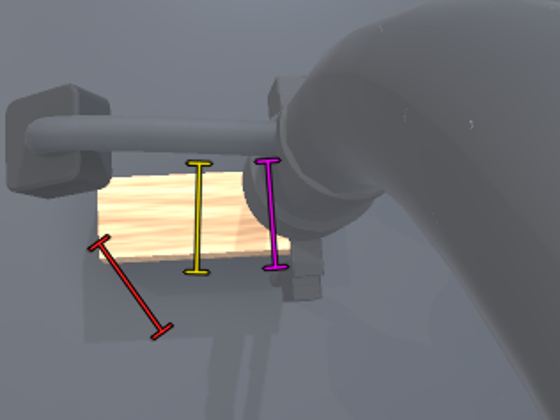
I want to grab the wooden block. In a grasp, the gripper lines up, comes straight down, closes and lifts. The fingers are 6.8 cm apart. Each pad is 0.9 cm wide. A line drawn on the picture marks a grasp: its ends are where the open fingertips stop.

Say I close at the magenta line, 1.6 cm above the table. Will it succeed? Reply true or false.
true
